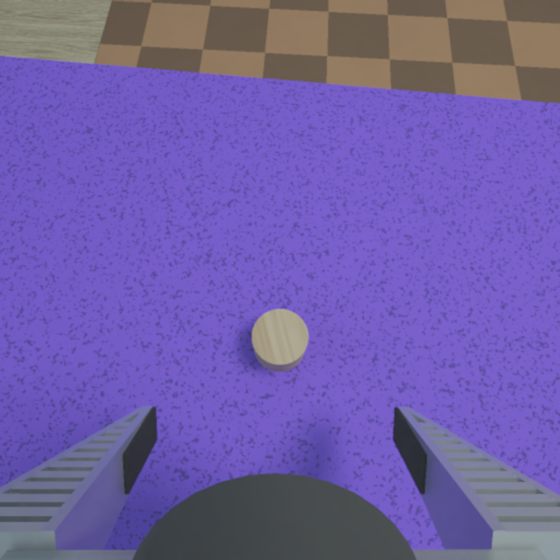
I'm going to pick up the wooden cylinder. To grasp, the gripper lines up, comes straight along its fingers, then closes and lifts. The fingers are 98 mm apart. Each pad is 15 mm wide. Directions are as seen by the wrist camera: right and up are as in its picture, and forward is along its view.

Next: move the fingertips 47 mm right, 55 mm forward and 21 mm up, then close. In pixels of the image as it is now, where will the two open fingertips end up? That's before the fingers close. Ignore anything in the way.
(272, 349) and (451, 350)

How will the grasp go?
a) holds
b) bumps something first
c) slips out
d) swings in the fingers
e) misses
b
